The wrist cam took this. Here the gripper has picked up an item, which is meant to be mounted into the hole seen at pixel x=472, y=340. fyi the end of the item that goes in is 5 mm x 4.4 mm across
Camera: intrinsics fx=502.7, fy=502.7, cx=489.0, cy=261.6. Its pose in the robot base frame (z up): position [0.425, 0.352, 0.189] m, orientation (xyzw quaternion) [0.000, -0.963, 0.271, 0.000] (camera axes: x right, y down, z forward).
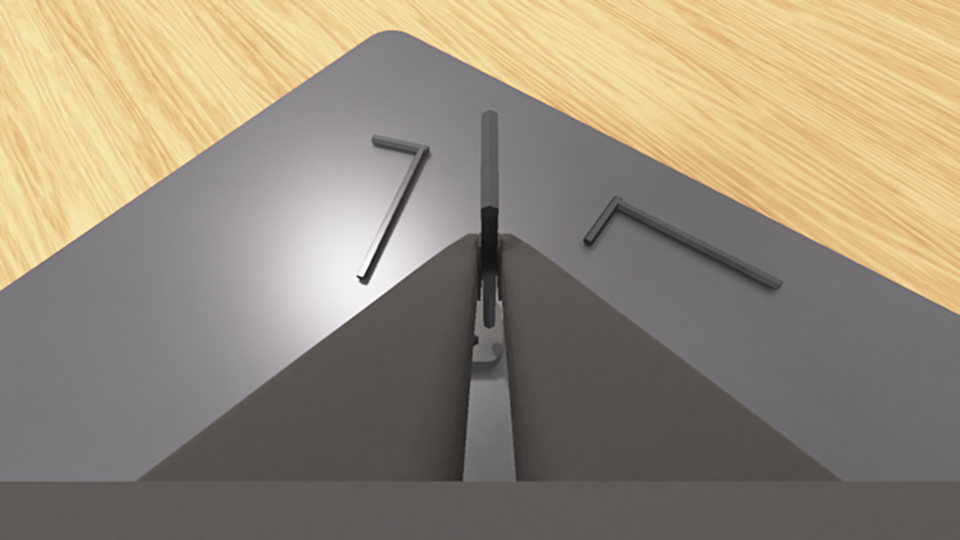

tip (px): (489, 323)
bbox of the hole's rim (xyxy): [466, 334, 478, 346]
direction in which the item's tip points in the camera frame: [0.00, 0.47, 0.88]
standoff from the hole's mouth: 9.8 mm
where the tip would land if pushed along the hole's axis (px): (489, 333)
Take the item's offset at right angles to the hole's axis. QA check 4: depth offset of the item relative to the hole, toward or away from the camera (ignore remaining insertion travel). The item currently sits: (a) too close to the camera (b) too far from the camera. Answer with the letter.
b
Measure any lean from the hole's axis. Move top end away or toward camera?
away
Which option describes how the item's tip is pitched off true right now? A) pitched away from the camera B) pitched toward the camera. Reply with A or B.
A
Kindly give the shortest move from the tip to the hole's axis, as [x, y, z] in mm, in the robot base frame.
[6.6, 2.7, 0.0]
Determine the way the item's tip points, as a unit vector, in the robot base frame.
[0.00, -0.06, -1.00]
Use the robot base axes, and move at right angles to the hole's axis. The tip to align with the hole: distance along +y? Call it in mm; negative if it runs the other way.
2.7
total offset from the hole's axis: 7.1 mm
